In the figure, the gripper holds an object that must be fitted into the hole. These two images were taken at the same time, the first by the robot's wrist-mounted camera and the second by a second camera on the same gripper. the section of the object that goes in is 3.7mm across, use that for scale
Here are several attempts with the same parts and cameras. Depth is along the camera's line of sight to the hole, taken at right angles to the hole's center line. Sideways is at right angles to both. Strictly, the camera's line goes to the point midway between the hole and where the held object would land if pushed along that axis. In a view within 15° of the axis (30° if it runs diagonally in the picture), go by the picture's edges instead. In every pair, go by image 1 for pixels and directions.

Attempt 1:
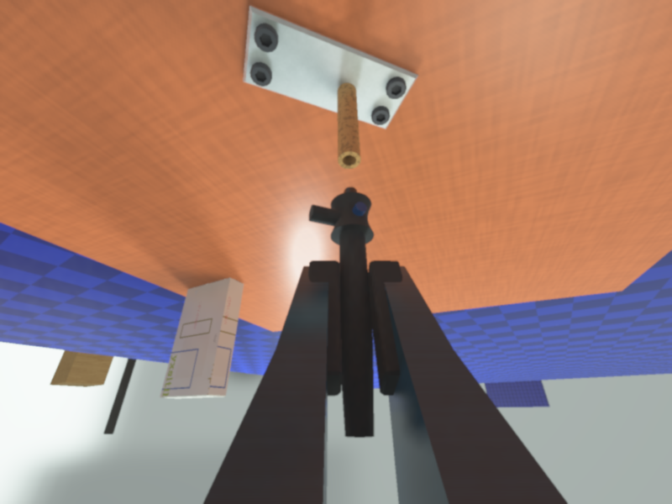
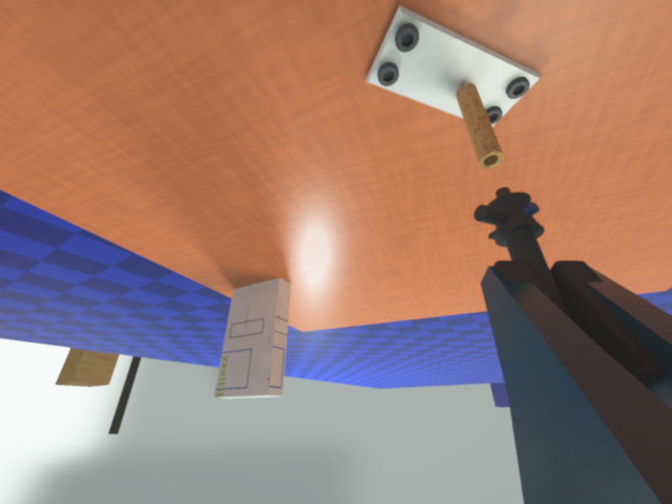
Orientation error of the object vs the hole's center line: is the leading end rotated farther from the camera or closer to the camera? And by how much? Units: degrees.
0 degrees

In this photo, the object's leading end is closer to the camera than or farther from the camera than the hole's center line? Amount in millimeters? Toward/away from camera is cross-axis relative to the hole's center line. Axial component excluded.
0.0 mm

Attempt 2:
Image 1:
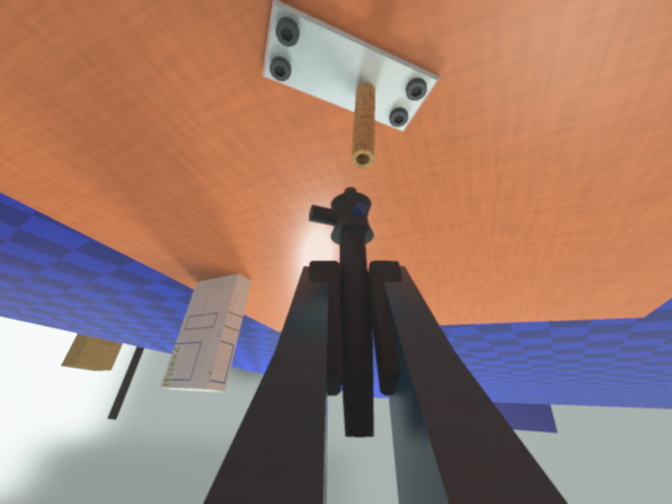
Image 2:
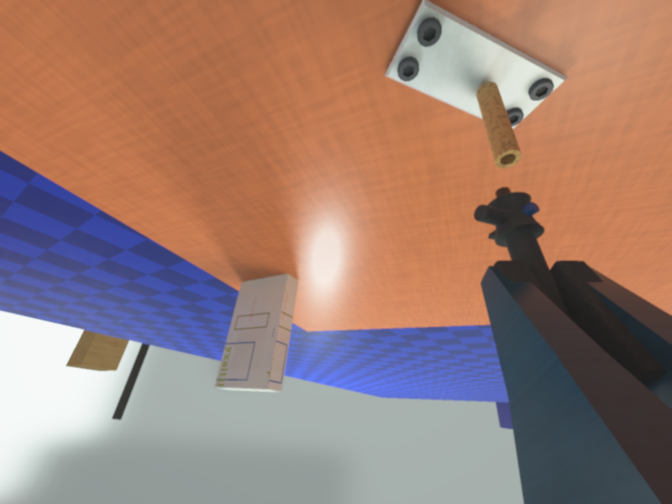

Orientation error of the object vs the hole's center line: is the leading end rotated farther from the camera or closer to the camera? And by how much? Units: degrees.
Closer, 1 degree

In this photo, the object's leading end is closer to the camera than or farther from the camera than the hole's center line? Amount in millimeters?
Farther, 1.8 mm

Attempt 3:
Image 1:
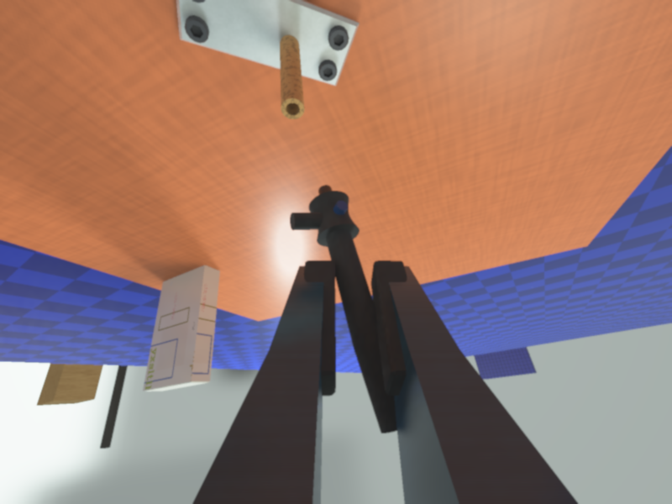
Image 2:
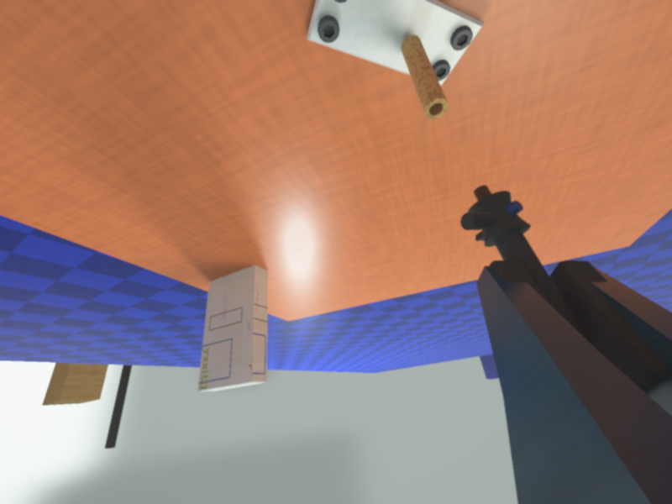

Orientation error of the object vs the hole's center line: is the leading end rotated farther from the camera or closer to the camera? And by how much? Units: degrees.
Closer, 2 degrees

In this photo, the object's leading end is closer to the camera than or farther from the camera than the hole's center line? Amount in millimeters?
Farther, 5.4 mm

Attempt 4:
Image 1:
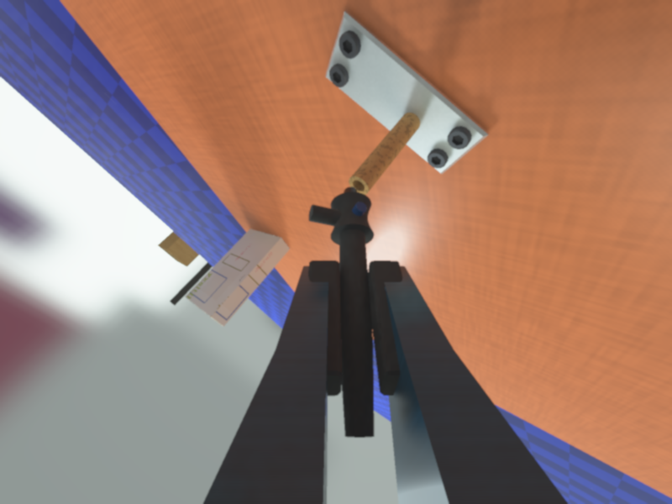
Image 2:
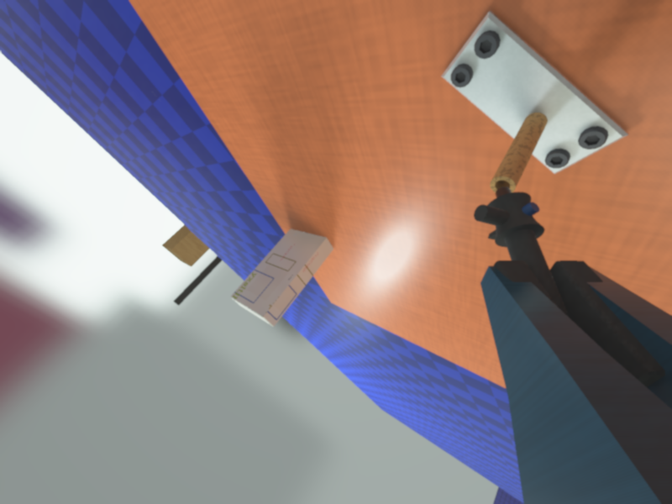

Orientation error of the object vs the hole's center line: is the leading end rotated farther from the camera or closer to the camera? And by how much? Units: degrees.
Farther, 15 degrees

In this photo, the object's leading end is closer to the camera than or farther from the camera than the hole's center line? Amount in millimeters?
Closer, 2.5 mm

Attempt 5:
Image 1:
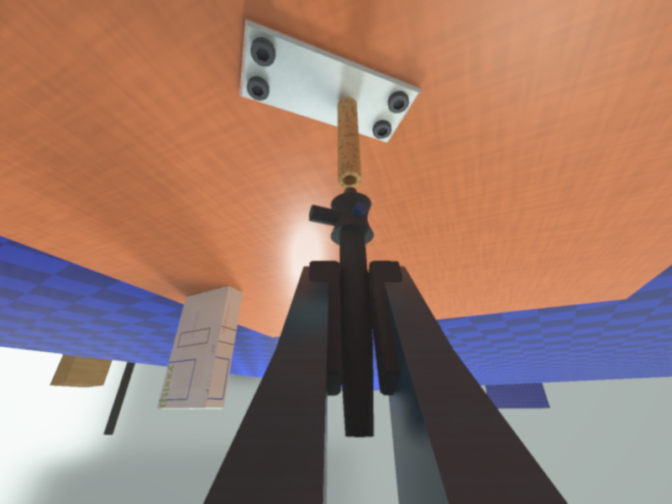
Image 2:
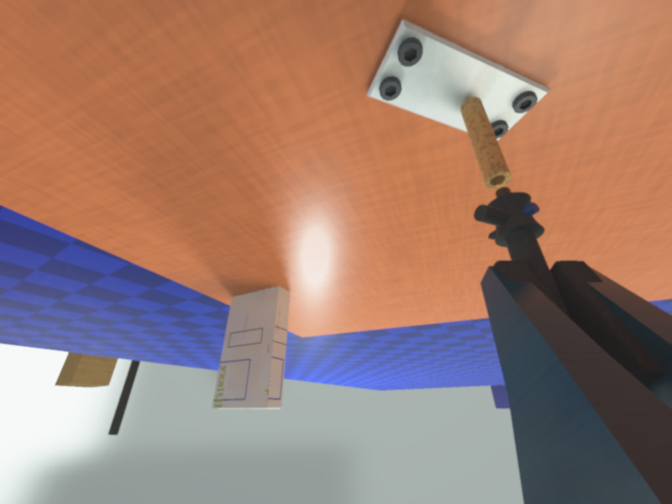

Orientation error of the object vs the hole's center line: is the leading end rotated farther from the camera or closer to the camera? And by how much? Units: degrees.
0 degrees

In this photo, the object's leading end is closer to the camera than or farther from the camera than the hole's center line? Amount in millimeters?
Closer, 0.1 mm
